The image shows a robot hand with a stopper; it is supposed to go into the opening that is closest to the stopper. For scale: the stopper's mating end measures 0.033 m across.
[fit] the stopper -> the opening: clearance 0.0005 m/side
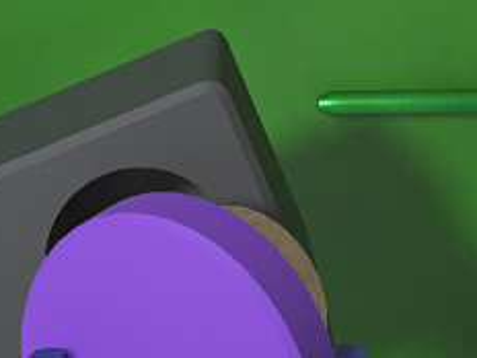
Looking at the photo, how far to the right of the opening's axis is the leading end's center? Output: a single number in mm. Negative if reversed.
17.5
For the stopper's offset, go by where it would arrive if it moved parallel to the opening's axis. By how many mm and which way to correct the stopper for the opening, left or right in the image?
17.5 mm left
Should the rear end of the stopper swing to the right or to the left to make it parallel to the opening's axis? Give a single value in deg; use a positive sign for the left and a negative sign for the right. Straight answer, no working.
-27
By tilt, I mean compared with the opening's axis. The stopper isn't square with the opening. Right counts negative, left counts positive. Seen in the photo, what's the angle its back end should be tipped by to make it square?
-27°
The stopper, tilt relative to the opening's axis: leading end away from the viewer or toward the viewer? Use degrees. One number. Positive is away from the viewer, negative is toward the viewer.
1
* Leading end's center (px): [241, 298]
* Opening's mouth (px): [140, 262]
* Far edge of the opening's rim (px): [134, 356]
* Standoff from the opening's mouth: 10.3 mm
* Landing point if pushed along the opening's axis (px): [239, 265]
